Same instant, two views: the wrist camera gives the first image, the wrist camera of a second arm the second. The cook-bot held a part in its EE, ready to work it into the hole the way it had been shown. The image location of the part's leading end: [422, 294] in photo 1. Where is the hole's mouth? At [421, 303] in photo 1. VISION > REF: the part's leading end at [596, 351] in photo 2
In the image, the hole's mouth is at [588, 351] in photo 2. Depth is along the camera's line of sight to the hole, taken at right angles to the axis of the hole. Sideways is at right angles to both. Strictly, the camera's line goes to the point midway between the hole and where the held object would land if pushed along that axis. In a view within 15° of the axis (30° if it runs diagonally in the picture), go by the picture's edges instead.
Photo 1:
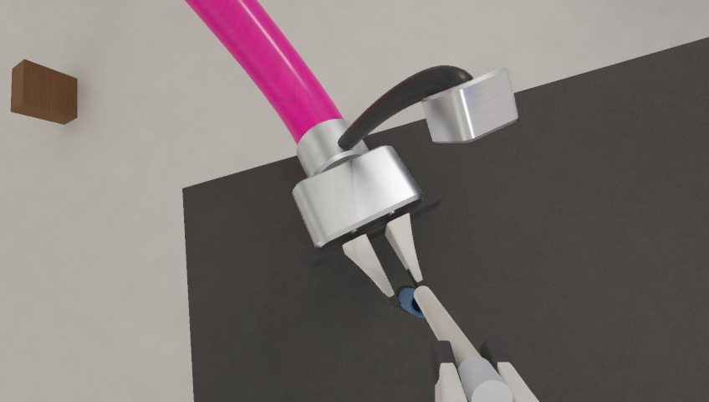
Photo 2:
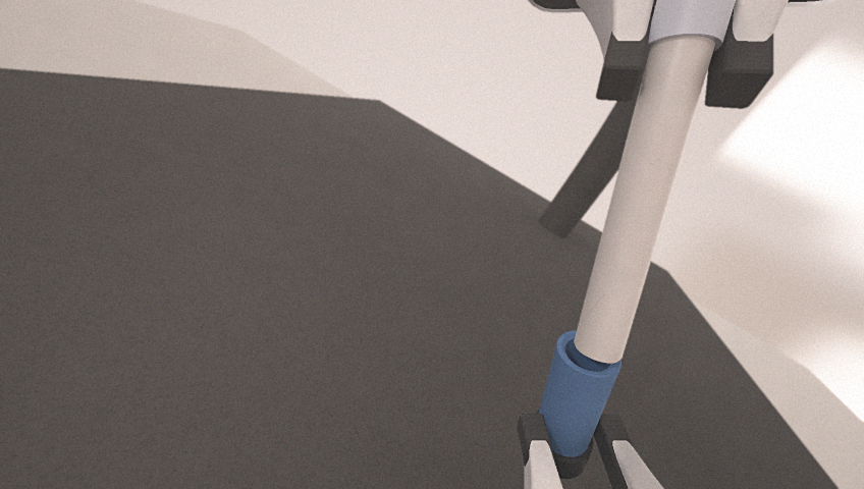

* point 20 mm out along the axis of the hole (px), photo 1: [430, 307]
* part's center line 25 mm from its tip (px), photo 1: [434, 312]
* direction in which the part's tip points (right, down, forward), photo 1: [-0.02, -0.07, 1.00]
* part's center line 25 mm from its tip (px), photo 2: [621, 260]
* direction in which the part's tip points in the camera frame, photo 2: [-0.15, 0.97, 0.21]
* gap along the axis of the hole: 6.5 mm
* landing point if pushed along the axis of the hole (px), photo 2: [590, 368]
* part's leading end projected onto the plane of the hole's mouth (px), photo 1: [419, 293]
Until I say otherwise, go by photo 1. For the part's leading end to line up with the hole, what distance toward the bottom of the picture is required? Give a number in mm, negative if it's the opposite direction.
6.5
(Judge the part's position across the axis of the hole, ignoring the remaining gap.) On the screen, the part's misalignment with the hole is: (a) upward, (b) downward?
(a) upward
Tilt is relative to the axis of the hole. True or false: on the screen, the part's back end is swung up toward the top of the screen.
False
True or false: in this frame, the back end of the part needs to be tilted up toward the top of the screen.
True
